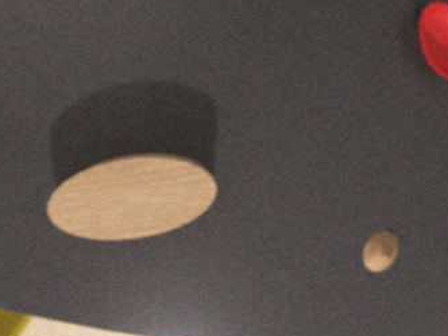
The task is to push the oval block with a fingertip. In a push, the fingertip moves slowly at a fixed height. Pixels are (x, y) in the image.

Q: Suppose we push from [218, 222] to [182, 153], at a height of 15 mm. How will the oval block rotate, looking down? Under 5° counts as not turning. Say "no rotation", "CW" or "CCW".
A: CCW
